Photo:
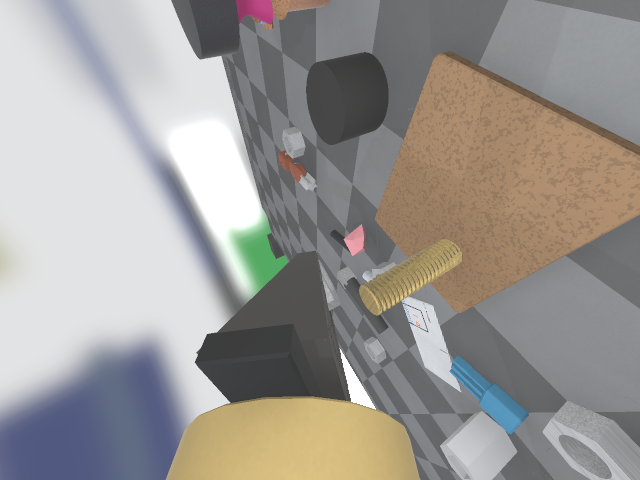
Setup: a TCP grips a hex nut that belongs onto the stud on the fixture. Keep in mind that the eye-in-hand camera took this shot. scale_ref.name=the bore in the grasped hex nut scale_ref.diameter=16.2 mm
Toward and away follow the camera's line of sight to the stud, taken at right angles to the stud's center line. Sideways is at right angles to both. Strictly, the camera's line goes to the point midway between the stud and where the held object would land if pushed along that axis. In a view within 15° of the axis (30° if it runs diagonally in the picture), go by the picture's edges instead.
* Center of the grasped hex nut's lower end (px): x=326, y=278
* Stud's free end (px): x=368, y=300
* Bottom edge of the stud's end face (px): x=376, y=315
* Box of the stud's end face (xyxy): [359, 287, 378, 315]
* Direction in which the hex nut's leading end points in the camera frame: [0.88, -0.47, -0.07]
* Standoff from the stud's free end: 11.1 mm
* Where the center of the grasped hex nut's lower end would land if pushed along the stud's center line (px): x=345, y=268
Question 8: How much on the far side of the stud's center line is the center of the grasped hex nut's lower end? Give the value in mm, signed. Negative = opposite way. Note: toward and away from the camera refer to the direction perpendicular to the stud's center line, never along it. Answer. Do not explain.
4.9
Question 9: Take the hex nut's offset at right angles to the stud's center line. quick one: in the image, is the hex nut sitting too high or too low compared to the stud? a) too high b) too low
a
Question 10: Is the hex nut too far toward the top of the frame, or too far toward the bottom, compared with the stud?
Too far toward the top
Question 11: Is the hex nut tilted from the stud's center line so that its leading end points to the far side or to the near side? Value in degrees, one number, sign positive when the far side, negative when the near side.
-21.5
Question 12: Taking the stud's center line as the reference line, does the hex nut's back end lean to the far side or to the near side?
Far side
